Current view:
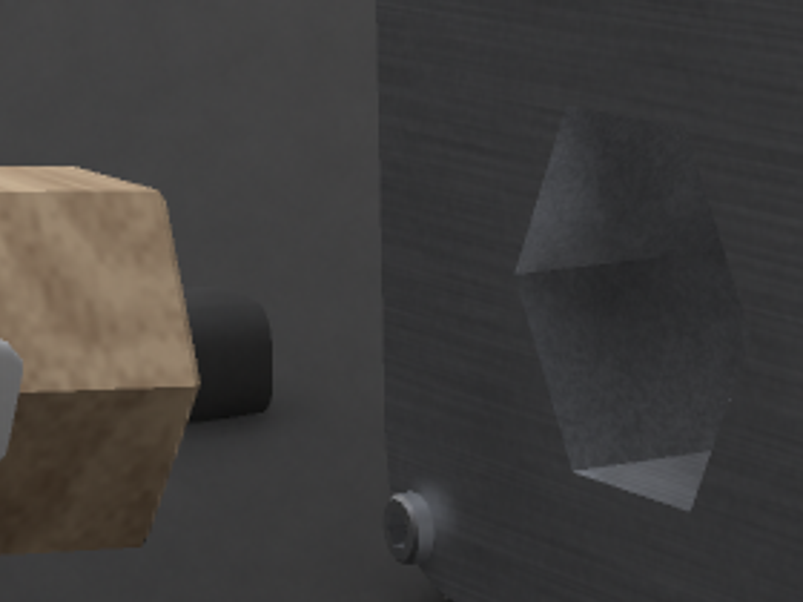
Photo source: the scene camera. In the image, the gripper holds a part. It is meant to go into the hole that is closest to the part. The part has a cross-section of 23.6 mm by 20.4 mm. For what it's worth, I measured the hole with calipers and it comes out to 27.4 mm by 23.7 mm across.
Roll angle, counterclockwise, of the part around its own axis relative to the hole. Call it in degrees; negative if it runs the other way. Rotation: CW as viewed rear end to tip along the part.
0.0
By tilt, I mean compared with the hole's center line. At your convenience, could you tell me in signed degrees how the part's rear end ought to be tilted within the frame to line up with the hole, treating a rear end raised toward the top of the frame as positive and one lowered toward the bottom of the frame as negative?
-4.7°
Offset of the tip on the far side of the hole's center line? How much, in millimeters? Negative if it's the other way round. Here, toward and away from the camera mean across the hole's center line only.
-0.2
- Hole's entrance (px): (627, 304)
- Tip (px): (117, 352)
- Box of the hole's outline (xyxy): [520, 107, 743, 506]
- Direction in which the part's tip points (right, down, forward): [0.87, 0.01, 0.50]
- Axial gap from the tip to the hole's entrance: 35.0 mm
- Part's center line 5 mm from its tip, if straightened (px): (38, 362)
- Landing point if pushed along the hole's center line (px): (626, 290)
